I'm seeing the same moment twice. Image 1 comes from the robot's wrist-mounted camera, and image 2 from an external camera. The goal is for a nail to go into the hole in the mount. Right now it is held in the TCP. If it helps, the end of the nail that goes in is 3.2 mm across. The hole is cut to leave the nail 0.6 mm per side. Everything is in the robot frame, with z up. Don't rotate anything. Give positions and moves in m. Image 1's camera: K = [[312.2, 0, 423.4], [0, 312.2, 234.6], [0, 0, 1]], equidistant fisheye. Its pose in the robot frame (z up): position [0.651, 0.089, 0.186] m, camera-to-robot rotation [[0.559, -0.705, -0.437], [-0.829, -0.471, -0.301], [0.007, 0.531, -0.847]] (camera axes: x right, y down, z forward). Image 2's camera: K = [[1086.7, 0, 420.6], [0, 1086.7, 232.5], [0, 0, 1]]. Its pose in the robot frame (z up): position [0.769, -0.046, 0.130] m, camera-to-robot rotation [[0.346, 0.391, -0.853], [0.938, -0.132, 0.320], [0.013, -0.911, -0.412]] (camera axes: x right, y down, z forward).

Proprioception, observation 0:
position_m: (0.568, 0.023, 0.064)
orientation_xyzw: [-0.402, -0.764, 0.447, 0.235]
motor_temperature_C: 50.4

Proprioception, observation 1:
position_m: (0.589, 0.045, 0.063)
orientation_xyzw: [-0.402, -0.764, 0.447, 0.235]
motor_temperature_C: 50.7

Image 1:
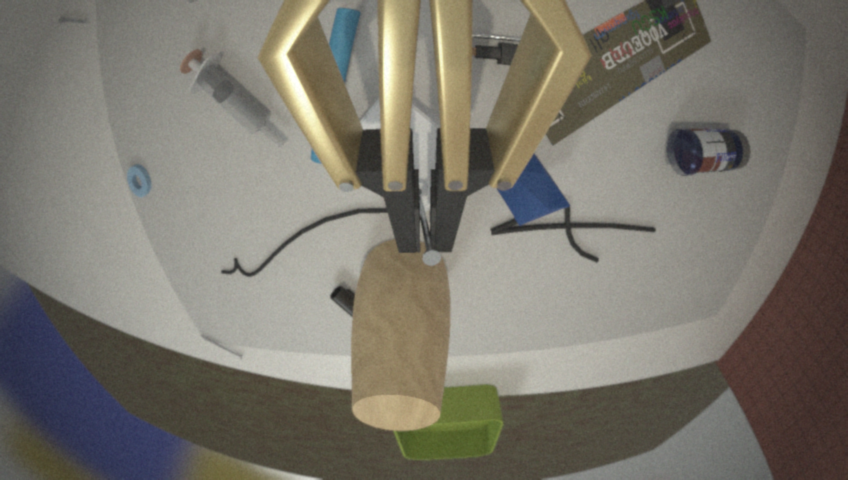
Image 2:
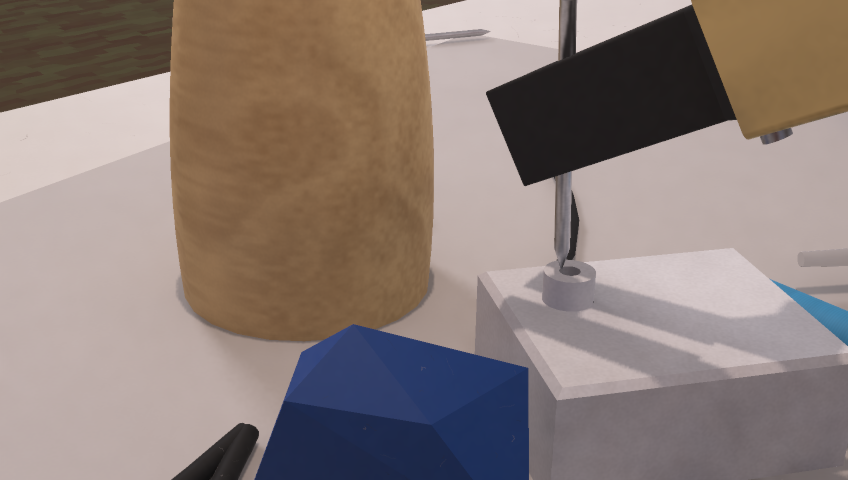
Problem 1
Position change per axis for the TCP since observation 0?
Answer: (0.021, 0.022, -0.001)
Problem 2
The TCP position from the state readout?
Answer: (0.589, 0.045, 0.063)
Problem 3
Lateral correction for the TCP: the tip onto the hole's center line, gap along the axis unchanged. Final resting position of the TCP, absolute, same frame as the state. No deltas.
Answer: (0.591, 0.046, 0.063)
